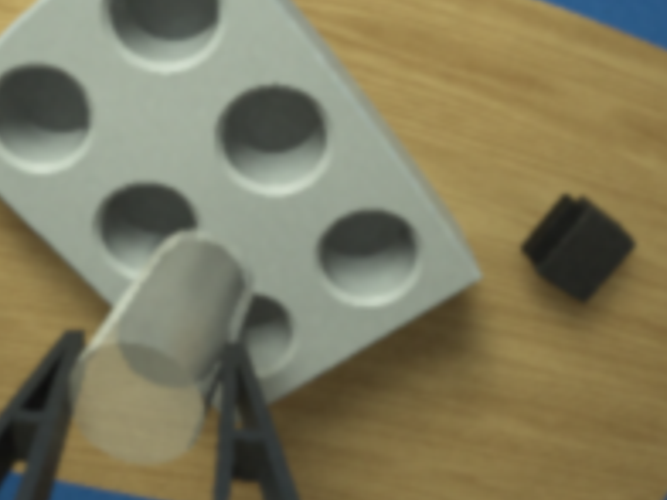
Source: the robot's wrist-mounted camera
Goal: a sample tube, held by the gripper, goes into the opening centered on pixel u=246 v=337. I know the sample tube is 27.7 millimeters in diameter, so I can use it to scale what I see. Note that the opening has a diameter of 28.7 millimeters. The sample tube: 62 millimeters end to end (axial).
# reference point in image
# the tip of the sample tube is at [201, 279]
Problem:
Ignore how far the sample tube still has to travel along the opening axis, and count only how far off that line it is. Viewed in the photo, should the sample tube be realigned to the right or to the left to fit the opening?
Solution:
Right
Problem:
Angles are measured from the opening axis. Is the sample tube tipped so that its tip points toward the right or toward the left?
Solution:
Its tip points toward the right.
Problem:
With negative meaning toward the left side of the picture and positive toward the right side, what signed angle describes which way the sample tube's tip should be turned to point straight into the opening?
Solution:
-9°
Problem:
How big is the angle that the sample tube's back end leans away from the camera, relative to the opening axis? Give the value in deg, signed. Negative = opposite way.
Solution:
-6
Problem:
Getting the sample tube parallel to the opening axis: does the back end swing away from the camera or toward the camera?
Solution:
Away
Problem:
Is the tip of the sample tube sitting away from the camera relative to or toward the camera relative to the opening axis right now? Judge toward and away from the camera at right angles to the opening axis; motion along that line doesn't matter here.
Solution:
Toward
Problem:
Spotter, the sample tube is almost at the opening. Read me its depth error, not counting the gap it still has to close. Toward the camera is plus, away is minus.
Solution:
+36 mm
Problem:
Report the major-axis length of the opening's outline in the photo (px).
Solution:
92
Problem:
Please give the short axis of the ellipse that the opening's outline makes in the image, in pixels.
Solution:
76
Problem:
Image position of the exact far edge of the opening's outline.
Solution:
[242, 374]
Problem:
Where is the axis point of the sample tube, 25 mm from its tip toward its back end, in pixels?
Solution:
[178, 322]
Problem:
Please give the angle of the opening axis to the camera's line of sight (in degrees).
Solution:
34
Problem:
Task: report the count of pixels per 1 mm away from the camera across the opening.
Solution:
2.7
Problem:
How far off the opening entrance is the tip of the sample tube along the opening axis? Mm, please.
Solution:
29 mm
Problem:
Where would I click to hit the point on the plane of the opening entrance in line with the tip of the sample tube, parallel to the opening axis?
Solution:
[207, 229]
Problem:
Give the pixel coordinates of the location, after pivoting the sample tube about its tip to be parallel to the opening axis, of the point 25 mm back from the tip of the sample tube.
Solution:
[193, 333]
